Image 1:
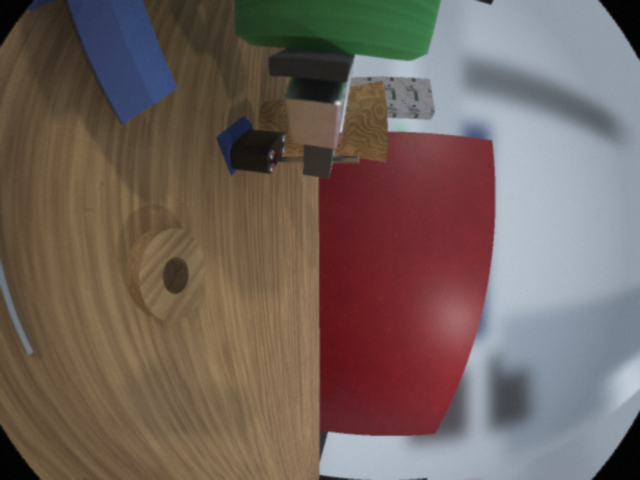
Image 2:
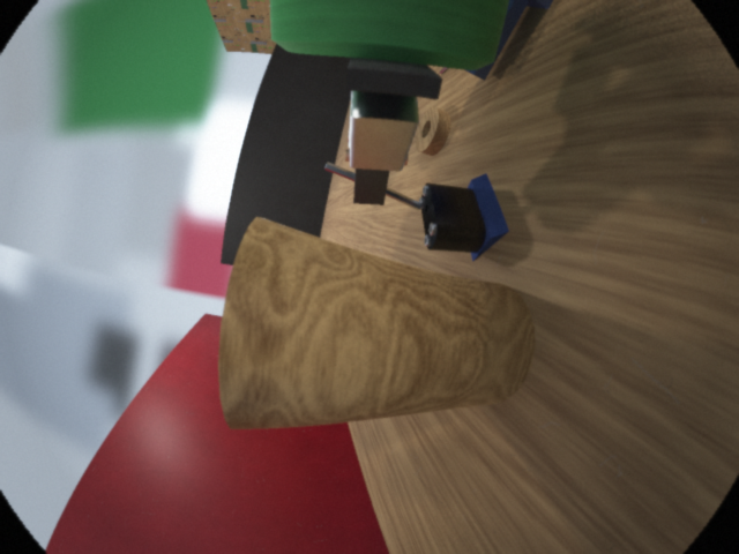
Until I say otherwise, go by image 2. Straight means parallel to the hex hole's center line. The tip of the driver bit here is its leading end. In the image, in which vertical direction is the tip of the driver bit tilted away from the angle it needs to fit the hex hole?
Down
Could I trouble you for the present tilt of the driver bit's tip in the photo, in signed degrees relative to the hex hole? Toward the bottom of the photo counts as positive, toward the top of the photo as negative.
+20°
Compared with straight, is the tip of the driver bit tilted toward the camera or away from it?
The tip is tilted 4° away from the camera.
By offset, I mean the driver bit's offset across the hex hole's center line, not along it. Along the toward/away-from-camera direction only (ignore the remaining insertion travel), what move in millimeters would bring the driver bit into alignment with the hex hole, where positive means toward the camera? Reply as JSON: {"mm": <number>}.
{"mm": 2.4}
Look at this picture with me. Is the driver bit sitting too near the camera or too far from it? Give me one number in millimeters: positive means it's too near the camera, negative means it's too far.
-2.4 mm
